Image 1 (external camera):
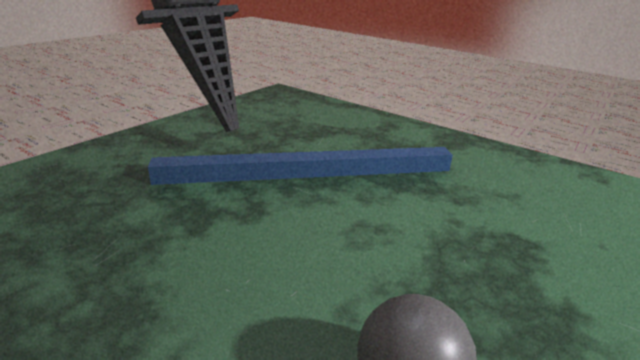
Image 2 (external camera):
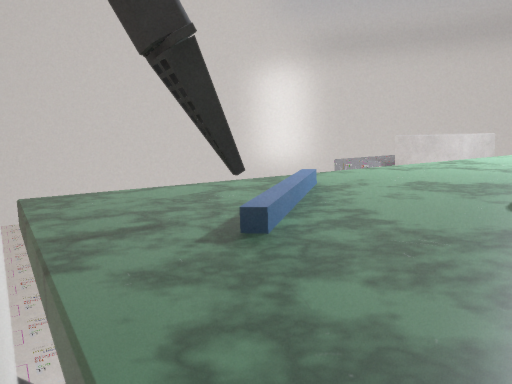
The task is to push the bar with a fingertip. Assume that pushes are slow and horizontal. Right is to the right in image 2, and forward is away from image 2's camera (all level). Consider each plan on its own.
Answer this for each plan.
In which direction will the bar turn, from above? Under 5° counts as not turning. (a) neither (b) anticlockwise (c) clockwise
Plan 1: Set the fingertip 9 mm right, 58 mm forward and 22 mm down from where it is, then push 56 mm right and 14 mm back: b
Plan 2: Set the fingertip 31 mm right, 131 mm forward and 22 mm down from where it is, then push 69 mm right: c
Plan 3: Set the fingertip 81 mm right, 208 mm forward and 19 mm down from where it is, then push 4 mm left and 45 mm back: a
